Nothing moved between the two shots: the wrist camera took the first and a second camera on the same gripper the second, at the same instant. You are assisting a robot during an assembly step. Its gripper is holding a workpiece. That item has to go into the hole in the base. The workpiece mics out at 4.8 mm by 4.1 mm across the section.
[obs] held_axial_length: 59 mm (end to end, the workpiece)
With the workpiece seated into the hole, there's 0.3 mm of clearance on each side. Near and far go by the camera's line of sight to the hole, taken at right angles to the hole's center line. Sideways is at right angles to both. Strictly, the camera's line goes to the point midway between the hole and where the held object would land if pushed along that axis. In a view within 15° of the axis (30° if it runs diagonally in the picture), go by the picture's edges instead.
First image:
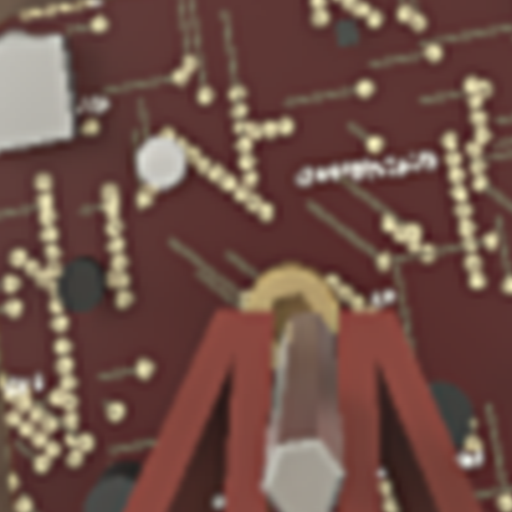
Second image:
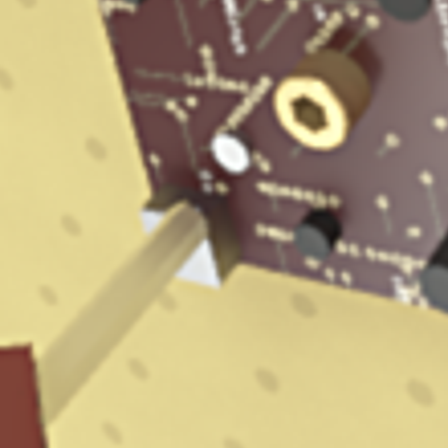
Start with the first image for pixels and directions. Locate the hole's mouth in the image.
[291, 320]

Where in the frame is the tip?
[307, 338]

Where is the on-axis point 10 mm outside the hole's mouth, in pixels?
[289, 333]

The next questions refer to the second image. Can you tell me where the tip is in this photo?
[190, 220]

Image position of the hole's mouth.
[309, 114]

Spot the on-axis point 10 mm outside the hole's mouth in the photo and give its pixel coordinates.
[267, 162]

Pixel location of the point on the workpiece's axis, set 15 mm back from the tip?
[112, 312]

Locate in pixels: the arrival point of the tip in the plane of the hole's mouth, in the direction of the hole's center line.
[298, 97]

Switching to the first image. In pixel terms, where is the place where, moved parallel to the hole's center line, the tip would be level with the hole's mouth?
[310, 307]

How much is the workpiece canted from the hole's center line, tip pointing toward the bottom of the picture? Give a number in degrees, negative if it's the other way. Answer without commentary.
-1

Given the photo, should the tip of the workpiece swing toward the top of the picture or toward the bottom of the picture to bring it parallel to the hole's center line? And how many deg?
1 degree down

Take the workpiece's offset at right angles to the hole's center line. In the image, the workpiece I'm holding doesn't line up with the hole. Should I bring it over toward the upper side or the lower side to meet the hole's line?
lower

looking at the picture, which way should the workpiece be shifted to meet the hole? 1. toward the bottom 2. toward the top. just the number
1

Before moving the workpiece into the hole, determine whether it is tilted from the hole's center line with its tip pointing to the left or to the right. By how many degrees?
0 degrees

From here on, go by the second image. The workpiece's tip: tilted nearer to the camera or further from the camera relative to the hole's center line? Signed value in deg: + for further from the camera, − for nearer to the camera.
1
